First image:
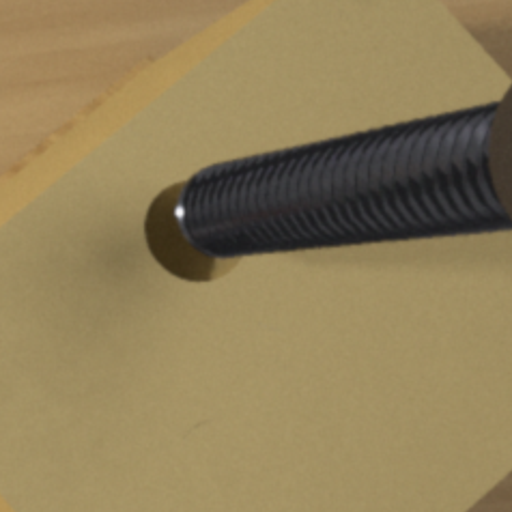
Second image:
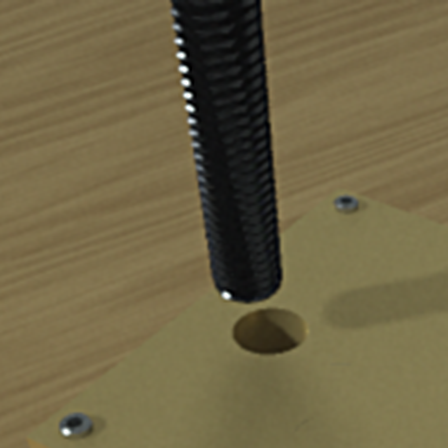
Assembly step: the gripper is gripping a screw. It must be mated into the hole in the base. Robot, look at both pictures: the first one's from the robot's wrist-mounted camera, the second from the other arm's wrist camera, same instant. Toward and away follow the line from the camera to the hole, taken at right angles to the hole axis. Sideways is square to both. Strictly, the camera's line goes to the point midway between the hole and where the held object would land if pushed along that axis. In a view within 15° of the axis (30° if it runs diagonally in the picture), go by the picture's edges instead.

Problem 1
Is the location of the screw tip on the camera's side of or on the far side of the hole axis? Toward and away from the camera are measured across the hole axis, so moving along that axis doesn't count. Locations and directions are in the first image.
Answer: Camera's side
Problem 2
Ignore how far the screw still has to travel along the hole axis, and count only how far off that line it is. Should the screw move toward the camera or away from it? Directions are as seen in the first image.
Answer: away
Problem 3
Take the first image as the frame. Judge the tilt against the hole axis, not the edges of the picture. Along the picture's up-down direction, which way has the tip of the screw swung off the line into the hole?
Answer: Upward
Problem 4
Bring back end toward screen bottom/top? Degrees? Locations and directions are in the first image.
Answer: Toward screen top, 7°
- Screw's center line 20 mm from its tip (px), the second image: (236, 181)
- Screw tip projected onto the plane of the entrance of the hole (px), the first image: (175, 229)
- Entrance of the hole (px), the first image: (195, 231)
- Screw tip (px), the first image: (221, 210)
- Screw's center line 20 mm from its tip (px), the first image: (321, 194)
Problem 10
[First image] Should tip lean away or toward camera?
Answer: toward
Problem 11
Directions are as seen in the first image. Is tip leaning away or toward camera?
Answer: away
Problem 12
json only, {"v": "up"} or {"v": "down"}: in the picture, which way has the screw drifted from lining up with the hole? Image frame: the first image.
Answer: {"v": "up"}
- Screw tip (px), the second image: (248, 280)
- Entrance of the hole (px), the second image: (270, 330)
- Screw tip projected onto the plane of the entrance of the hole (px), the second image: (255, 333)
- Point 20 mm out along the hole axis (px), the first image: (286, 194)
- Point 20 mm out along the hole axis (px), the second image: (257, 231)
